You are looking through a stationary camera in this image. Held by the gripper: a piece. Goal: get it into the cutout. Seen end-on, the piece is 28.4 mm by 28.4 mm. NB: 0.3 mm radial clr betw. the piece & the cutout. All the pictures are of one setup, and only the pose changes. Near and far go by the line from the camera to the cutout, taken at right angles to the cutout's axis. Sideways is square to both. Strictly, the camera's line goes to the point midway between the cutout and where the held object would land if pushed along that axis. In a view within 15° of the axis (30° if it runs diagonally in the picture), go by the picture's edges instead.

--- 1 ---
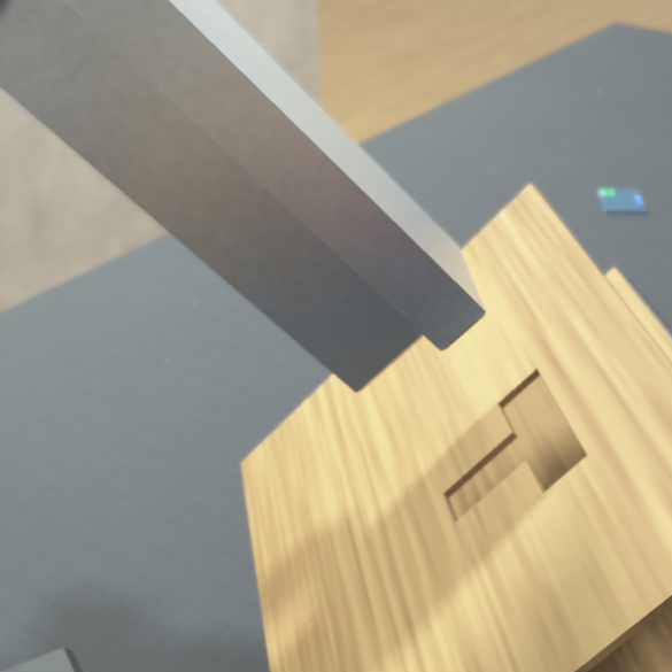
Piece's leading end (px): (414, 333)

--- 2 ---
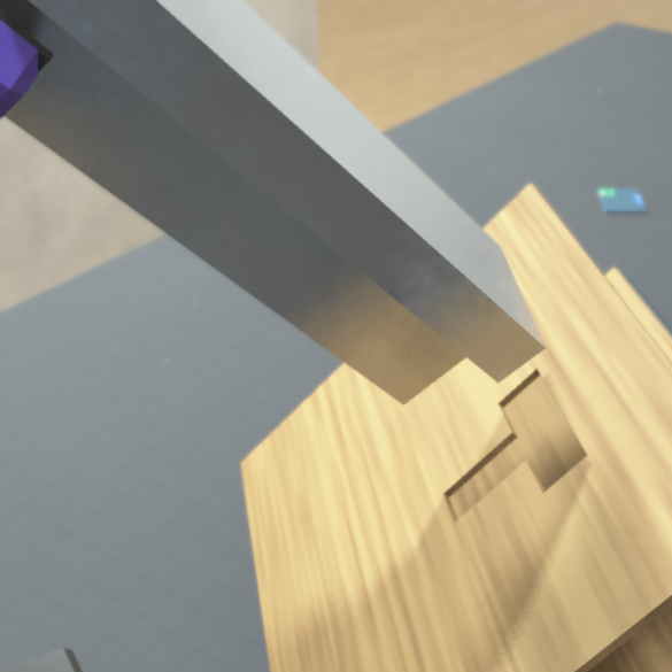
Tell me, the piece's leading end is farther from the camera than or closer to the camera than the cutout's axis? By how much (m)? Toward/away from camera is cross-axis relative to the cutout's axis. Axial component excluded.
0.0002 m closer
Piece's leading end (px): (461, 345)

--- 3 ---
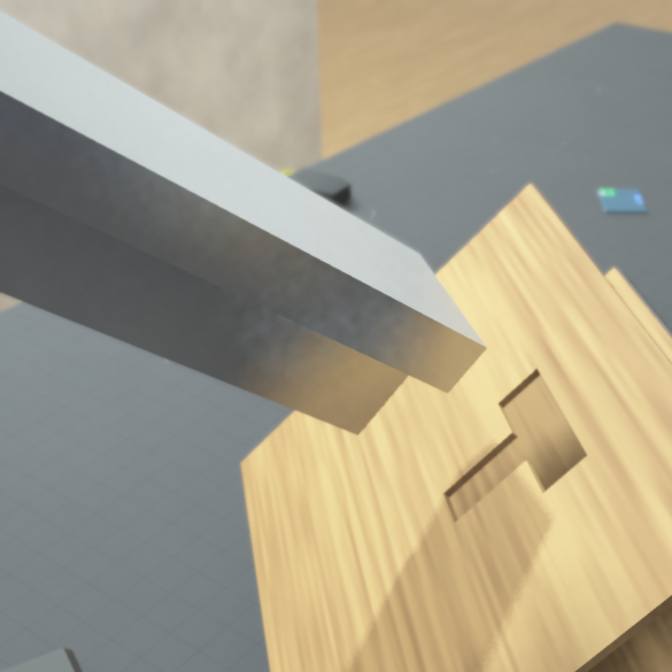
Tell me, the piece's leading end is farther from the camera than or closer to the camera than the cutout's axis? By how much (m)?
0.0019 m closer
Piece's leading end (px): (403, 362)

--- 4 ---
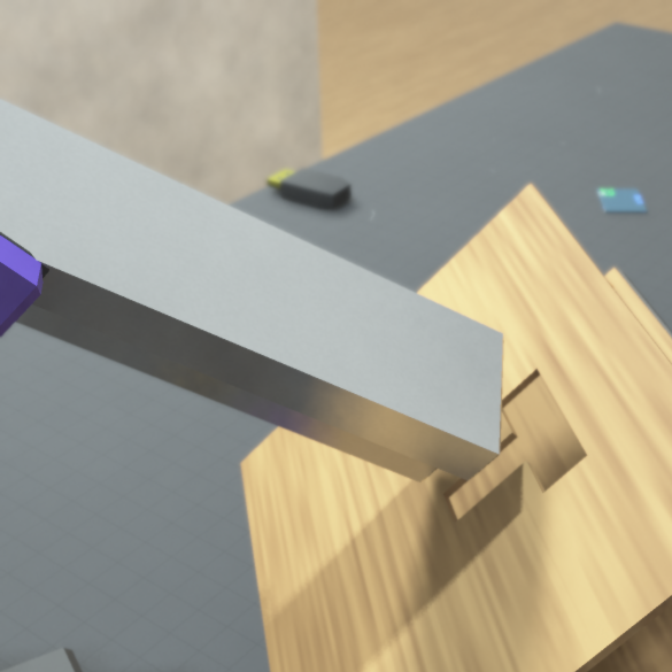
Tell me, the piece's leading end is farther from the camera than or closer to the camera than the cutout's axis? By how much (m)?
0.0066 m farther
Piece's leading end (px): (463, 431)

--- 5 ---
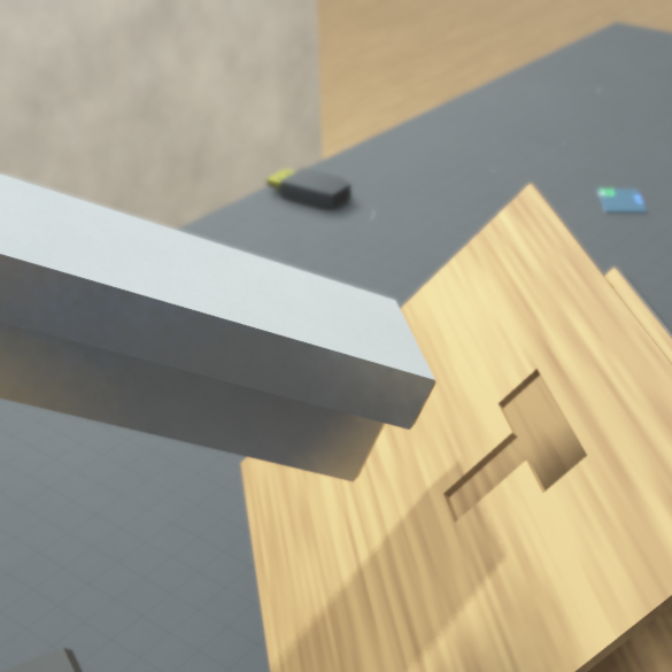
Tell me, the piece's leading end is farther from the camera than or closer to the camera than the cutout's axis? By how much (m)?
0.0015 m farther
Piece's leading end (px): (384, 406)

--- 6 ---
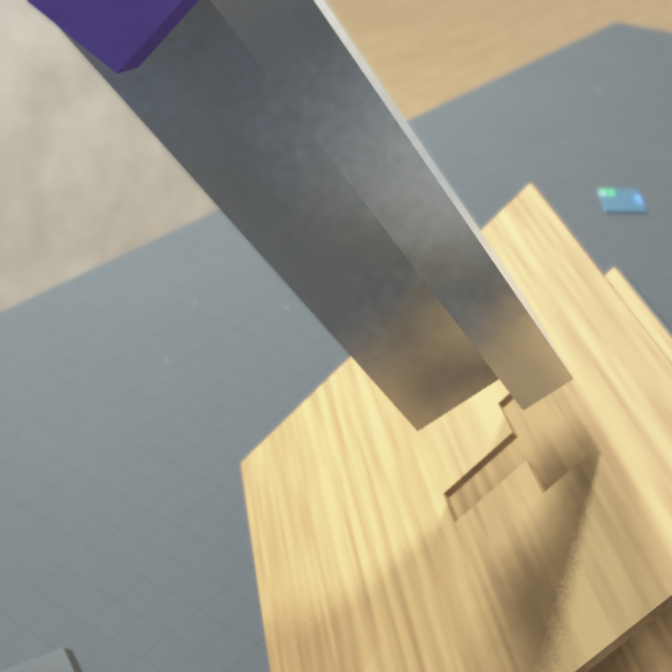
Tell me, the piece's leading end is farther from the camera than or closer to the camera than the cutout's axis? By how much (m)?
0.0015 m closer
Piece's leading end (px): (479, 377)

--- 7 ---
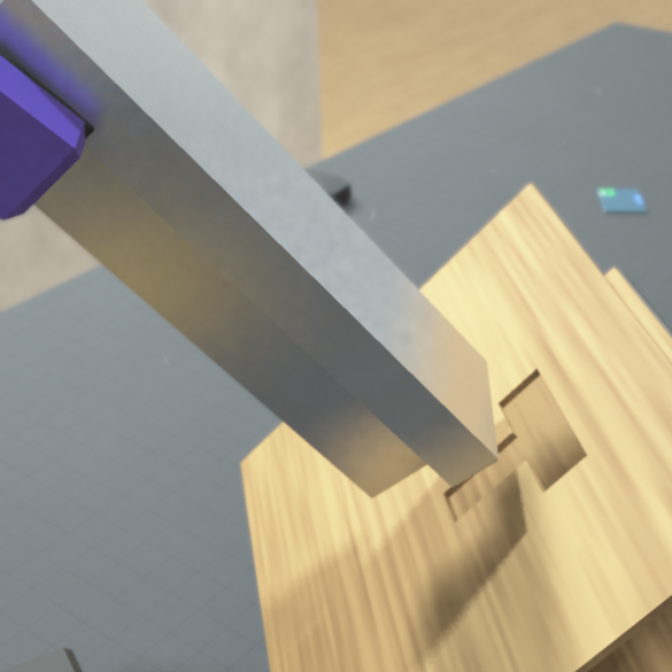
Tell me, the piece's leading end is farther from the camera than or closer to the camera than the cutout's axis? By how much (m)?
0.0022 m farther
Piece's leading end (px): (433, 448)

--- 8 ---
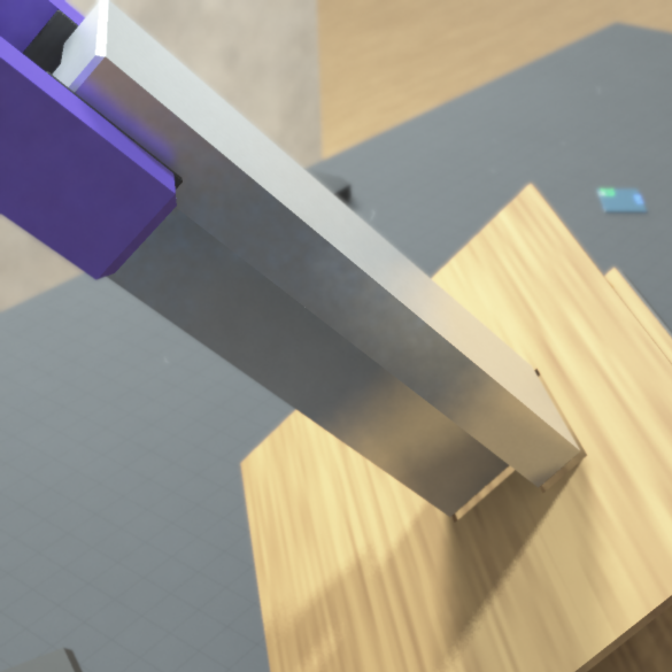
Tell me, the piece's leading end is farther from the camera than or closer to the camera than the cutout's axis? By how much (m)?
0.0000 m
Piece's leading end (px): (501, 457)
